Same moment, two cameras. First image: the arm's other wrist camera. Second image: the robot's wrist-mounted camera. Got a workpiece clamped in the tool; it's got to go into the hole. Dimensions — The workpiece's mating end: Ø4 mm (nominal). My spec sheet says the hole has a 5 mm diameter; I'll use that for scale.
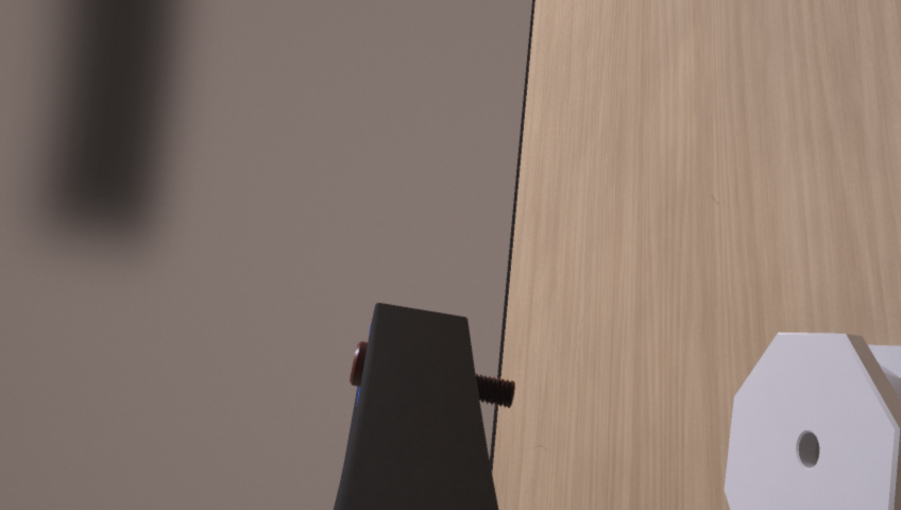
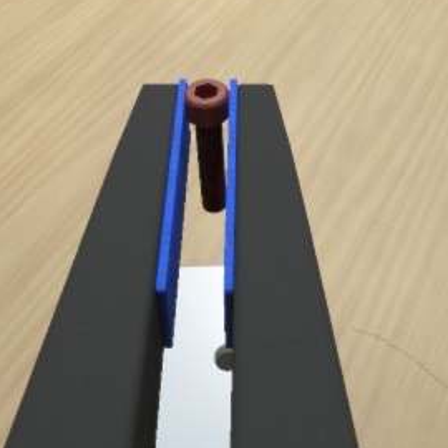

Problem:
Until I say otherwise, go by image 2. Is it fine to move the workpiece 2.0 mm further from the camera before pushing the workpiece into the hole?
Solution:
Not yet. That move goes the wrong way. Swing the workpiece's tail end 4 degrees nearer to the camera, pivoting on its tip. Move the workpiece 2.0 mm nearer to the camera. Then guide it straight in.

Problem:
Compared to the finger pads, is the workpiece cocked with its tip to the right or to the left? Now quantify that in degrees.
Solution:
right, 2 degrees
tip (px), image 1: (512, 394)
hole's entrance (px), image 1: (807, 449)
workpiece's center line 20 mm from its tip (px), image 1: (371, 366)
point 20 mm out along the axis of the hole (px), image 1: (674, 430)
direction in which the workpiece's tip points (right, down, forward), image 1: [0.98, 0.21, 0.05]
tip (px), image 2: (214, 204)
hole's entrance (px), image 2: (227, 357)
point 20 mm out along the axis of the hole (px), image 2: (222, 299)
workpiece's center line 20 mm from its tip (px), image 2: (207, 105)
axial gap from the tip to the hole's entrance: 43.5 mm
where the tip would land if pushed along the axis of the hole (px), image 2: (228, 346)
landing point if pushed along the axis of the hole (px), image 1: (802, 437)

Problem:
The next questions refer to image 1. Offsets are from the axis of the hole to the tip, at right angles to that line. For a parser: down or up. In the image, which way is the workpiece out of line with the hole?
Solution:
up

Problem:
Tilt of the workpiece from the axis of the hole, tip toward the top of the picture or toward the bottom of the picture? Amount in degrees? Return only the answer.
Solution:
down, 3 degrees
